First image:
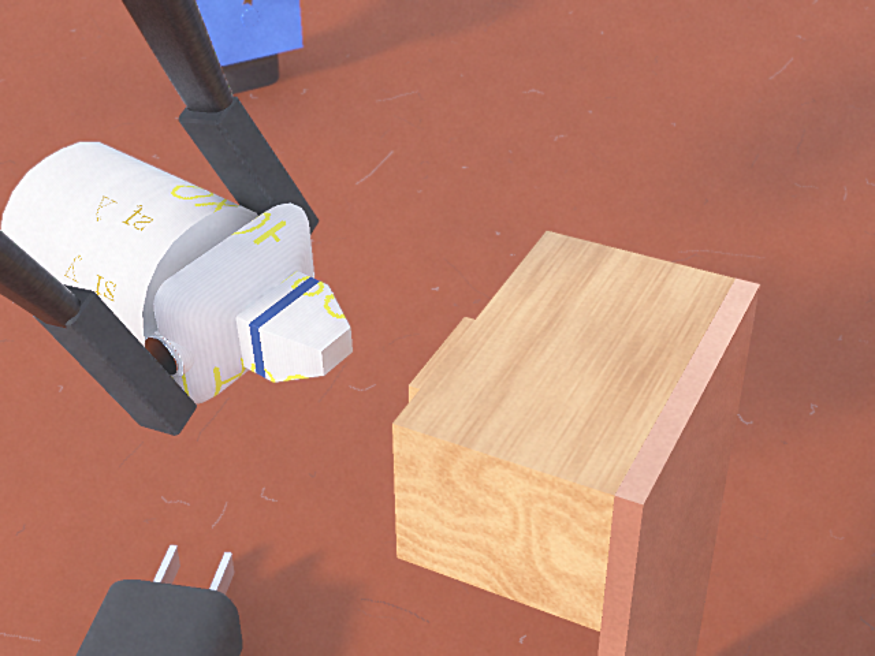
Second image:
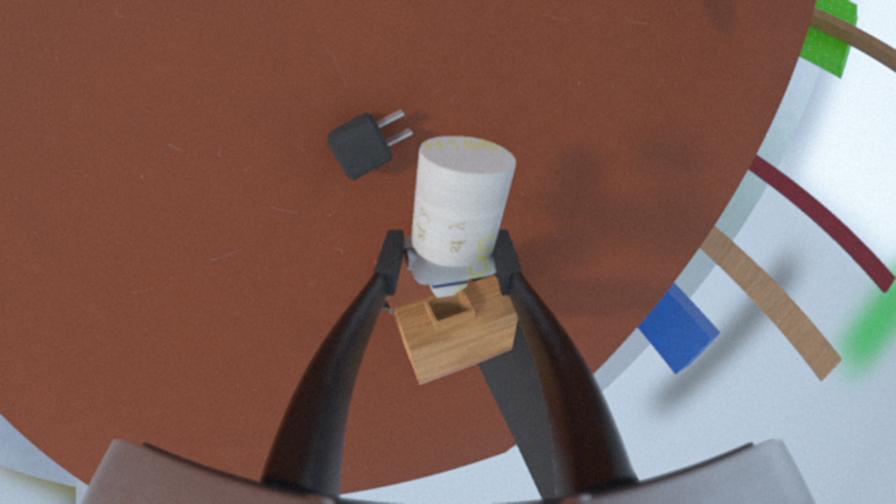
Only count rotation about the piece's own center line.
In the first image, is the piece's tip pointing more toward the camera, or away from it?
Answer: Toward

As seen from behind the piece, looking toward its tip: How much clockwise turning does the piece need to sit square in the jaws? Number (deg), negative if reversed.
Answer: 19

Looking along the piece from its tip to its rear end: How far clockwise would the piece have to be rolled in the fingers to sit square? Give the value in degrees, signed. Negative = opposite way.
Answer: -19

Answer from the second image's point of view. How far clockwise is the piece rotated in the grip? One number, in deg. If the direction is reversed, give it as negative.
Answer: -19
